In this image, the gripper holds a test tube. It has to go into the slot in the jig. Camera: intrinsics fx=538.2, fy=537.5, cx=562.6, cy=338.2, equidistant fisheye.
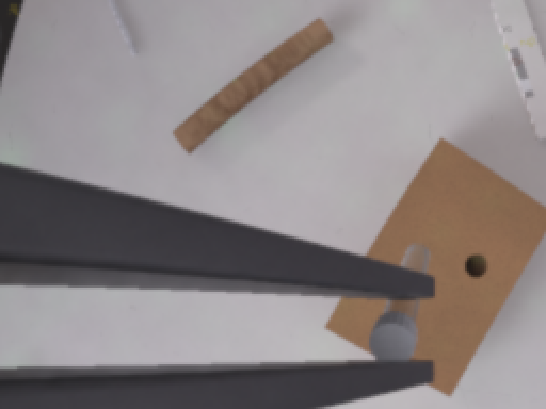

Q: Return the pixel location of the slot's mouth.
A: (476, 266)
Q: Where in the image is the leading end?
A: (417, 254)
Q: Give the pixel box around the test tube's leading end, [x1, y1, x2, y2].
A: [406, 244, 428, 265]
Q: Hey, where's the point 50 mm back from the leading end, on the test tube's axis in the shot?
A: (402, 305)
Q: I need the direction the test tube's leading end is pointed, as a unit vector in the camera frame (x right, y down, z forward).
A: [-0.16, -0.43, 0.89]
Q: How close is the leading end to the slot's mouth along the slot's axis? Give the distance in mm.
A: Can't tell exactly from nearly end-on: probably 23 to 48 mm. A side view would help.
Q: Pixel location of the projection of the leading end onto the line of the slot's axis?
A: (496, 265)
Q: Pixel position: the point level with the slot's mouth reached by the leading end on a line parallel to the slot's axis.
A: (409, 257)
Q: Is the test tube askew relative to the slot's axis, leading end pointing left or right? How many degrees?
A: Right, 11°
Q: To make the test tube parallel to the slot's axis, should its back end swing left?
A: No
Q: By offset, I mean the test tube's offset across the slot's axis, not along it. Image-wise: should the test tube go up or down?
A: Down
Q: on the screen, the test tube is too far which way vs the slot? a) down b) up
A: b
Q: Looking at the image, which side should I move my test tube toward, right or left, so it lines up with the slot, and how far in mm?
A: Right, 30.1 mm
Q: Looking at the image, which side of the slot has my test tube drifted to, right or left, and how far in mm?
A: Left, 30.1 mm
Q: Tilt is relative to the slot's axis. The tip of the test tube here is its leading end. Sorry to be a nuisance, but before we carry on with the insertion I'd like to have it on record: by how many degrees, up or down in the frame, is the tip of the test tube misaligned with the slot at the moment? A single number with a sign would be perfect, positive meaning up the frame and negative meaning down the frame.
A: +18°
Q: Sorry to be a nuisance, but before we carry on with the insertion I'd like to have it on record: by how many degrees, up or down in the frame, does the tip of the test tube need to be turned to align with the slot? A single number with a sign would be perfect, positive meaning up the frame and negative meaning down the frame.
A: -18°
